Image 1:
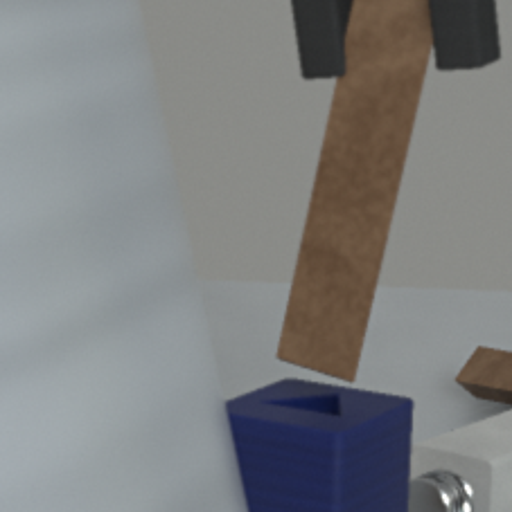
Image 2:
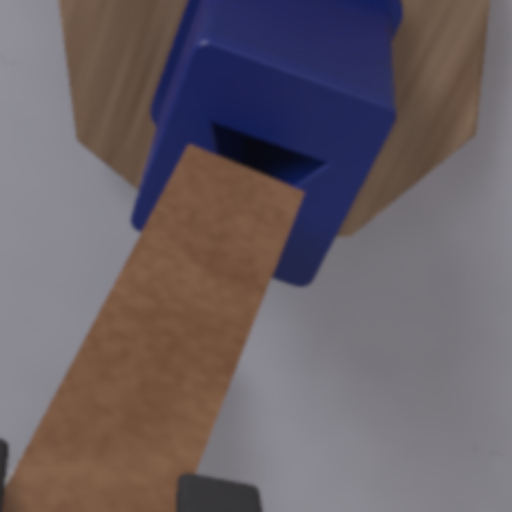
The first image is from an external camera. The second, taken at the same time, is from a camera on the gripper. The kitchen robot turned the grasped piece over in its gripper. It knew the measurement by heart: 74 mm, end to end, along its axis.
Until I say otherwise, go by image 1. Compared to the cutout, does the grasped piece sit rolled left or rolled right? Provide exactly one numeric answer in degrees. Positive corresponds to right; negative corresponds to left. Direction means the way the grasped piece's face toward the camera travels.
1
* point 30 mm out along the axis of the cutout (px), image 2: (240, 288)
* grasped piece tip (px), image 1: (325, 369)
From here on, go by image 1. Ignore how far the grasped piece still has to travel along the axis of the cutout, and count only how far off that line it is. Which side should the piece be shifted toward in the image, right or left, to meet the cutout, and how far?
Left, 2.3 mm
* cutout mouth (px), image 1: (313, 403)
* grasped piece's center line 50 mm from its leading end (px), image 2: (123, 438)
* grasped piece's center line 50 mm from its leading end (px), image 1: (382, 117)
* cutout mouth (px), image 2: (256, 173)
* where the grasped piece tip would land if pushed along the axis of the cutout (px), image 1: (324, 405)
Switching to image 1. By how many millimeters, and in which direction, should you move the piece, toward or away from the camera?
1.0 mm away from the camera
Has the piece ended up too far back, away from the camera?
No
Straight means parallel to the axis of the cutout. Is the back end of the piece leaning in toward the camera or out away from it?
away
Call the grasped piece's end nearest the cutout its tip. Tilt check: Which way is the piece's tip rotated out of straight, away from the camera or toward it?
The tip is rotated 3° toward the camera.
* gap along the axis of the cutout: 7.2 mm
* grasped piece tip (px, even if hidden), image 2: (236, 193)
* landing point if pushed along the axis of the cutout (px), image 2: (240, 168)
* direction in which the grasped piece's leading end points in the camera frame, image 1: [-0.24, 0.94, 0.25]
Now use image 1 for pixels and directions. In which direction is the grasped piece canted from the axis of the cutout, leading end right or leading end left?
left
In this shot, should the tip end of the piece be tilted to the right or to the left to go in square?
It should be tilted to the right.
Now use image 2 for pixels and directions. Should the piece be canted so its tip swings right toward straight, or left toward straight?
Left
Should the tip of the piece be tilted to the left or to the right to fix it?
The tip should be tilted to the left.
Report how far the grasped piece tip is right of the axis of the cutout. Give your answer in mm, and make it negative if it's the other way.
-2.4
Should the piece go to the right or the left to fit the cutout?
It should go to the right.
